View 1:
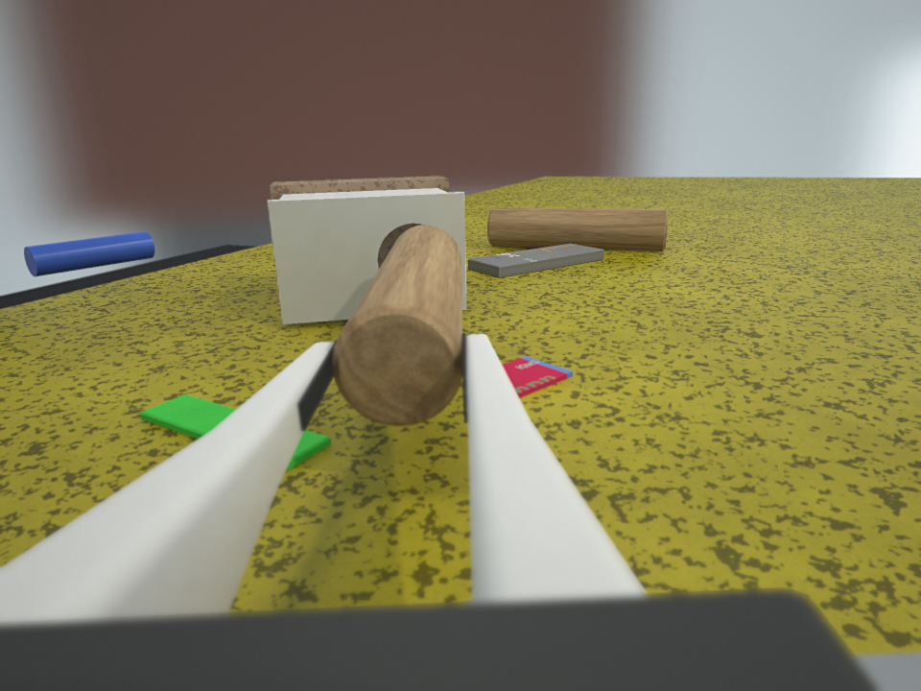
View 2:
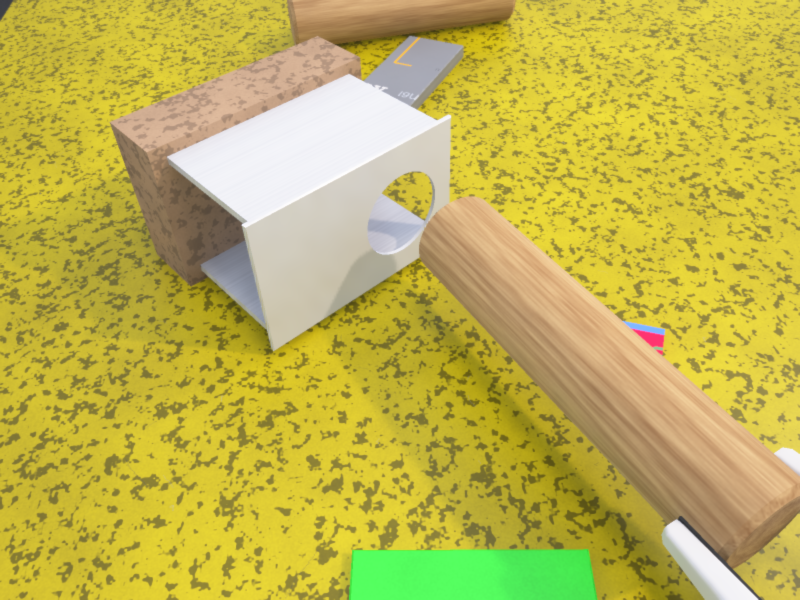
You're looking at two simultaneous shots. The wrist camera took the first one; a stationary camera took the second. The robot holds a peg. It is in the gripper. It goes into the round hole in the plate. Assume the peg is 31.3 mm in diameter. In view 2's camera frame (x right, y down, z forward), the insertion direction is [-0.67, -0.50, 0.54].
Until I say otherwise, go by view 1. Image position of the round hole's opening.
[413, 259]
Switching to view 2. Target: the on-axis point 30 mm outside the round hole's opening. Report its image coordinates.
[458, 250]
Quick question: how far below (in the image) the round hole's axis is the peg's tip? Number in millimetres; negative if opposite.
-5
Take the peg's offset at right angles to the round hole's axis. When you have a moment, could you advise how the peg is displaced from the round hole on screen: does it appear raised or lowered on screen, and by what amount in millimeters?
Raised, 5 mm
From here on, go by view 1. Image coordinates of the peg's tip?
[426, 259]
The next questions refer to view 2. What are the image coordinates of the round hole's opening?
[402, 213]
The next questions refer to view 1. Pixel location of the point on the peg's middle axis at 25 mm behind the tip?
[423, 271]
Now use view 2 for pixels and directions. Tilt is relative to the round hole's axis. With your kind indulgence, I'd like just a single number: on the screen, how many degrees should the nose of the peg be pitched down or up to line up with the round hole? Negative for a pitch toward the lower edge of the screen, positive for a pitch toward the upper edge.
-9°
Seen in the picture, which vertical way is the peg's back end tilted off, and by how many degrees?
Down, 9°
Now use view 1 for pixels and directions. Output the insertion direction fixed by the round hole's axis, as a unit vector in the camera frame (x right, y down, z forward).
[-0.21, -0.31, 0.93]
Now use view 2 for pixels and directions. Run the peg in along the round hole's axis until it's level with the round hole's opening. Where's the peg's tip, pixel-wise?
[406, 202]
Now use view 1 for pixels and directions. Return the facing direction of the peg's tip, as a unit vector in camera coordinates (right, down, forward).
[0.00, -0.32, 0.95]
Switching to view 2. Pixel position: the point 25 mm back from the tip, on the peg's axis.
[494, 271]
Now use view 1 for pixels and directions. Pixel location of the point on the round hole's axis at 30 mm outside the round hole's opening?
[423, 272]
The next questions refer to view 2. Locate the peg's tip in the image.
[452, 231]
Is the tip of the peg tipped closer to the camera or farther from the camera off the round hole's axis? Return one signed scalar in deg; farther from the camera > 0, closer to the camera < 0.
+8
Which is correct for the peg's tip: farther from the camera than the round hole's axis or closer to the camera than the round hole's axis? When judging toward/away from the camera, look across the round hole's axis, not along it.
Closer
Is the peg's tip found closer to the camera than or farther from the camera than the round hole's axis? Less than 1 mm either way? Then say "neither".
Closer
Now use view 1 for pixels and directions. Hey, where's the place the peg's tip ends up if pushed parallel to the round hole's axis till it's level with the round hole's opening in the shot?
[418, 250]
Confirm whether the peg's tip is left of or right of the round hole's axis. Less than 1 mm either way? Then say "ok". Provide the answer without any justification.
Right
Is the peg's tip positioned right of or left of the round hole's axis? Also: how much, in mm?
2 mm right
